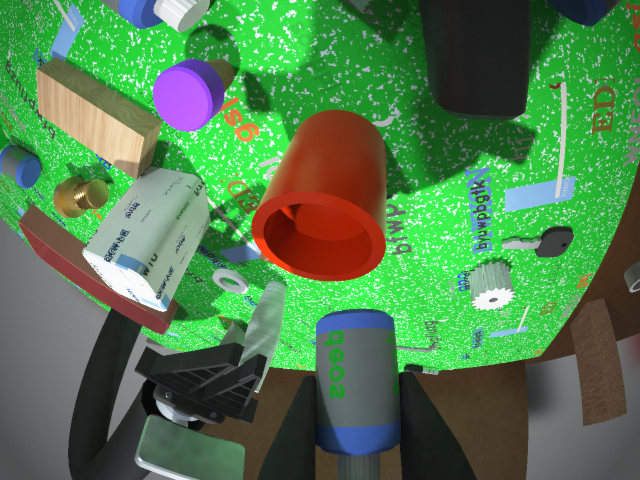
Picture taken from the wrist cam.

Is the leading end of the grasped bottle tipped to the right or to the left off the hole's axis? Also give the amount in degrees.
left, 10 deg

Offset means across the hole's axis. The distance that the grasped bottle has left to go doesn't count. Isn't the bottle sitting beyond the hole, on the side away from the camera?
Yes

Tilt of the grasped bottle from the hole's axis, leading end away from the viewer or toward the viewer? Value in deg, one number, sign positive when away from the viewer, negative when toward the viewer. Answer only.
-7

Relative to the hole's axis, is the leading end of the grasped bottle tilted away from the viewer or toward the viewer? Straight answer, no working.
toward

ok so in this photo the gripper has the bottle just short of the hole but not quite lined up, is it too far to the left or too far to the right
too far to the right

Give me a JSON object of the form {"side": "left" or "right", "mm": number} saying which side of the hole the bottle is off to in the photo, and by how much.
{"side": "right", "mm": 16}

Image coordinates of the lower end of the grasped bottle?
x=354, y=318

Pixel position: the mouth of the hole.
x=316, y=244

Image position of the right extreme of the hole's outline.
x=371, y=253

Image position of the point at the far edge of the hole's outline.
x=315, y=274

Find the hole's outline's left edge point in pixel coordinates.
x=263, y=236

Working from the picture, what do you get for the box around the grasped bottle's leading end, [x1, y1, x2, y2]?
[321, 308, 387, 326]

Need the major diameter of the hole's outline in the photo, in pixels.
111 px

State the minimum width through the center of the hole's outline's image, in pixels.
69 px

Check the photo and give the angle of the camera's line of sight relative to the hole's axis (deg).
52 deg

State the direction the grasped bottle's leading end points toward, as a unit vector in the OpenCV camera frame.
[0.00, -0.85, 0.53]

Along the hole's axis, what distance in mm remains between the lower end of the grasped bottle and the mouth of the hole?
6 mm

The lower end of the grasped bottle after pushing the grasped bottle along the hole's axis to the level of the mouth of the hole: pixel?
x=356, y=303

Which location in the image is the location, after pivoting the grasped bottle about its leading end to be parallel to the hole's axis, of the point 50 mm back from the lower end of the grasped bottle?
x=333, y=456
